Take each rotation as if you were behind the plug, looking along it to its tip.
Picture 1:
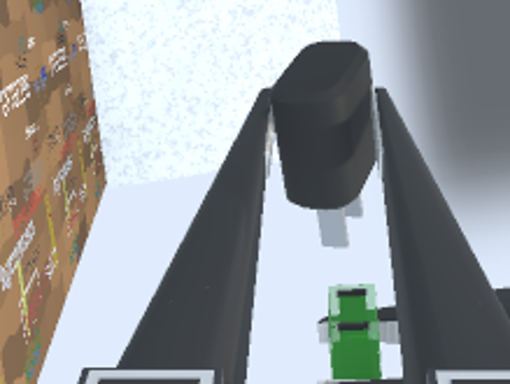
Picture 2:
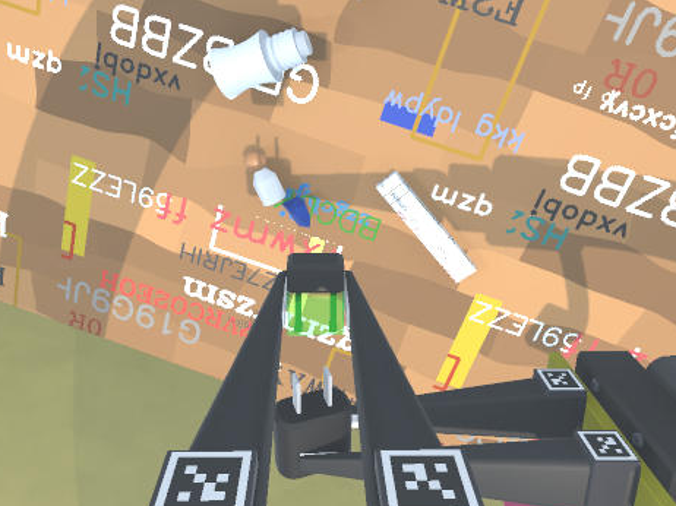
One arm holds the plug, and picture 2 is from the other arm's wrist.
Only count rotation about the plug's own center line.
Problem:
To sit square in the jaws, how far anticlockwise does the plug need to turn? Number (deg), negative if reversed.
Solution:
18
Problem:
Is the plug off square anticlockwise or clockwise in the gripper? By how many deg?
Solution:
clockwise, 18°
